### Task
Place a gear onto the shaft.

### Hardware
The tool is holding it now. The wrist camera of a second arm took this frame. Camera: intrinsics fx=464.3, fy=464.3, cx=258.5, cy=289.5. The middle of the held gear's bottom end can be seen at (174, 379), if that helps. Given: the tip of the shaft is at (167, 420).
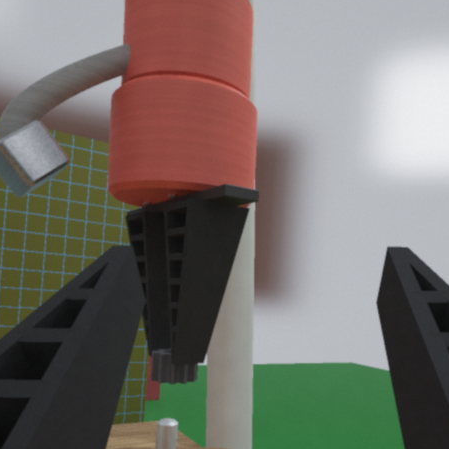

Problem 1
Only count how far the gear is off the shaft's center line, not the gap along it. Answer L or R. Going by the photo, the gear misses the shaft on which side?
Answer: R
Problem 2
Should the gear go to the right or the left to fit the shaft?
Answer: It should go to the left.
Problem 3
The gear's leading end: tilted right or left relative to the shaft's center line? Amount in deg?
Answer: Right, 2°
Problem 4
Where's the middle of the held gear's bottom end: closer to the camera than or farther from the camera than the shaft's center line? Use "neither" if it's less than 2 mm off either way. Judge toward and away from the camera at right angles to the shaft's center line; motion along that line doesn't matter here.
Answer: Farther
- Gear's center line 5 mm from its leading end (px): (174, 370)
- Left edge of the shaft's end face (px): (159, 420)
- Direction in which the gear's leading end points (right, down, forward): [-0.04, 1.00, 0.01]
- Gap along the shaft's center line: 22.2 mm
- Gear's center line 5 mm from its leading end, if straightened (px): (174, 370)
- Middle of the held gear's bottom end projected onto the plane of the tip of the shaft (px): (171, 417)
